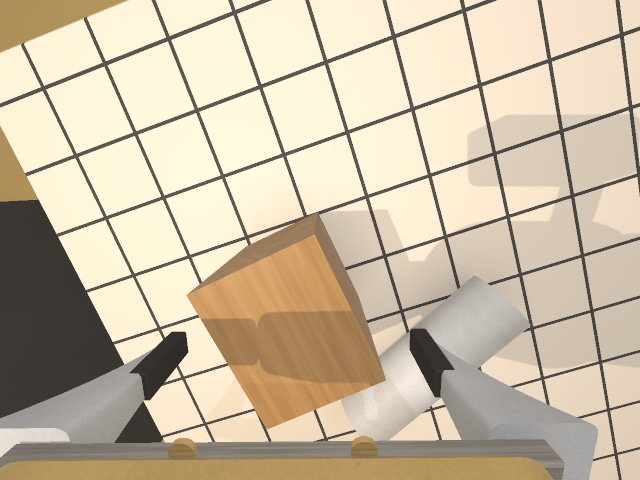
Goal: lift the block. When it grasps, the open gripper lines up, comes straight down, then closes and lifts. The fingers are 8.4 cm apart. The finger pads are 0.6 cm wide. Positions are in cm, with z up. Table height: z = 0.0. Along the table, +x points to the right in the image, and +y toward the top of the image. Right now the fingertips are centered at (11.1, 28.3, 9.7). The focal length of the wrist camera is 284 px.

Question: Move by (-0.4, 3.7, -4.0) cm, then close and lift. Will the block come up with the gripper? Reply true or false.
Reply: false

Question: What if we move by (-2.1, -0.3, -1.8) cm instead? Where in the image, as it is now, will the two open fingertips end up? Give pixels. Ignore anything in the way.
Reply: (159, 327) and (349, 324)

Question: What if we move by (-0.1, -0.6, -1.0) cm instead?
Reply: (198, 341) and (399, 338)

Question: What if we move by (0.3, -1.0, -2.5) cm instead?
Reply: (221, 331) and (398, 329)

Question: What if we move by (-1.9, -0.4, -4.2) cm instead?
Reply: (189, 306) and (348, 303)
